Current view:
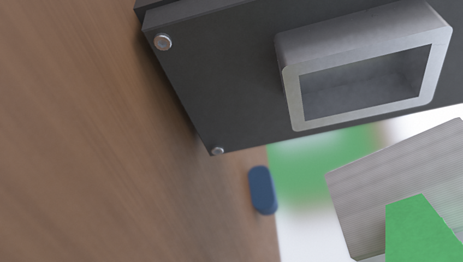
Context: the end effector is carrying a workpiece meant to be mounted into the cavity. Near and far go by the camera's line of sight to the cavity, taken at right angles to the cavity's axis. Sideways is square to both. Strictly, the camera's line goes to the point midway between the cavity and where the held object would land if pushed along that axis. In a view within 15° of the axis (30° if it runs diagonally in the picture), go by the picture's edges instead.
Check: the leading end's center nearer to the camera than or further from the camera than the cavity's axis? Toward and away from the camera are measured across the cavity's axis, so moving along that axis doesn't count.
further

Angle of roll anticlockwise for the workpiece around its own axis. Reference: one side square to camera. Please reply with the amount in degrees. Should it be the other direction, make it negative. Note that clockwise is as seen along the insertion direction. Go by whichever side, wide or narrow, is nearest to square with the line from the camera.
4

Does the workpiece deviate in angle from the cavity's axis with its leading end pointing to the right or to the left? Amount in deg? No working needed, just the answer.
1 degree left

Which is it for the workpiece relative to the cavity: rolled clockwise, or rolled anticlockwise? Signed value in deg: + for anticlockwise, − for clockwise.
23

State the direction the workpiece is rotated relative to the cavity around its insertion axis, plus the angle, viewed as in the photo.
counterclockwise, 23°
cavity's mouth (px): [361, 86]
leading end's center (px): [395, 161]
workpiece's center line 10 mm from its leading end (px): [409, 189]
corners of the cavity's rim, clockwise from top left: [298, 75], [432, 43], [418, 96], [304, 121]
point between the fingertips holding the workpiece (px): [420, 221]
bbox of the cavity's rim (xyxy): [298, 43, 432, 121]
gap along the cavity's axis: 25 mm
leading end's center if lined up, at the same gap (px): [390, 143]
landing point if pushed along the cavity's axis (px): [367, 104]
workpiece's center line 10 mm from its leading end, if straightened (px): [409, 189]
